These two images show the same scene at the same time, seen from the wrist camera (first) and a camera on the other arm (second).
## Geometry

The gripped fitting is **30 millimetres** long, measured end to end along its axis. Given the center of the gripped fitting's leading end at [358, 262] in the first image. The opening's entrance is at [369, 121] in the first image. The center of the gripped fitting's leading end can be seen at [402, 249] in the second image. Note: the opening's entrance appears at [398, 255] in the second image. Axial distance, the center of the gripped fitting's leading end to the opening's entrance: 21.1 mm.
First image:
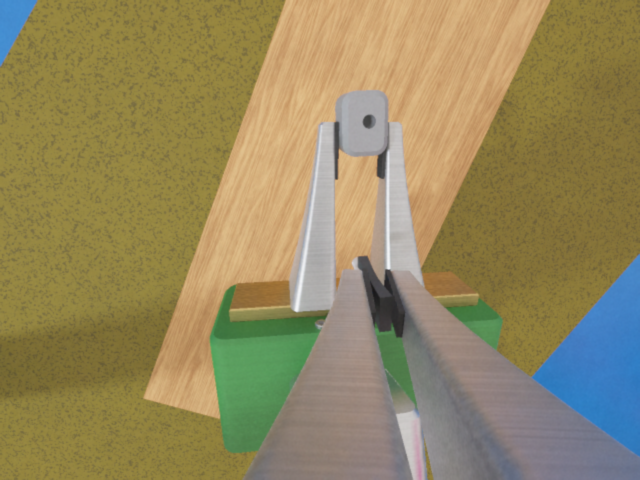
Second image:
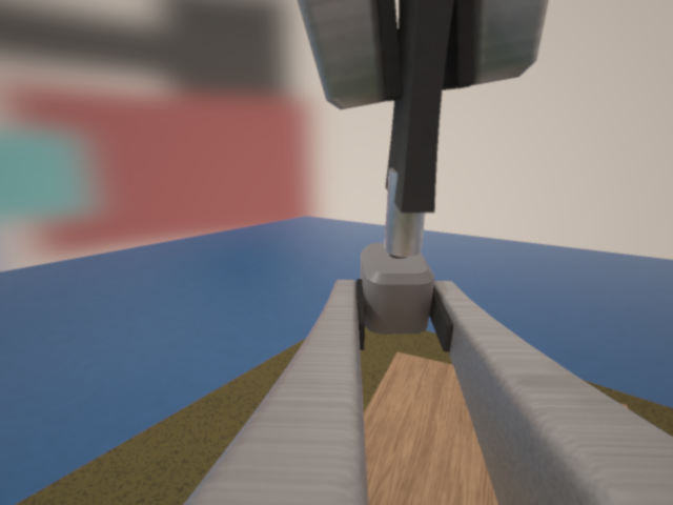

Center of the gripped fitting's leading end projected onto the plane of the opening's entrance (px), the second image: [391, 386]
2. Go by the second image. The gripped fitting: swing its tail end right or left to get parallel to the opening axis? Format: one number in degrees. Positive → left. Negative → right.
0
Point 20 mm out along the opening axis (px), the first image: [387, 123]
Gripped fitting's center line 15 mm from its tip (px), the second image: [414, 107]
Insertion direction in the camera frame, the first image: [-0.12, -0.36, 0.92]
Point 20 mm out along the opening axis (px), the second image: [404, 178]
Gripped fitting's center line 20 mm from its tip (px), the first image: [374, 293]
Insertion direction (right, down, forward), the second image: [0.00, 0.91, 0.41]
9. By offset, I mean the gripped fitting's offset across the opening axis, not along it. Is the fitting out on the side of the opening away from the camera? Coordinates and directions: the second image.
No
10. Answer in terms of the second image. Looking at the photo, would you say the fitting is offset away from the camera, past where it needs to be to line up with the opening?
No
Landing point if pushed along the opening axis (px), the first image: [345, 239]
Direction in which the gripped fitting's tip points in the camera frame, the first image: [-0.12, -0.36, 0.92]
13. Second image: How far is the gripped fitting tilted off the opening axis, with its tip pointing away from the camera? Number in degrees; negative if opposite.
0
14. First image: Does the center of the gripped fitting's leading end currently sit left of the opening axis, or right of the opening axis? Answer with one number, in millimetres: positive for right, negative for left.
-7
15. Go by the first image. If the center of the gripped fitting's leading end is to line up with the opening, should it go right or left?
Right
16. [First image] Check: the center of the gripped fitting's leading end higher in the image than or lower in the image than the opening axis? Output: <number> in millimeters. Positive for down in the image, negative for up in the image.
44
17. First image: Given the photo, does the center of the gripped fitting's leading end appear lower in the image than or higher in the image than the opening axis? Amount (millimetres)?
44 mm lower
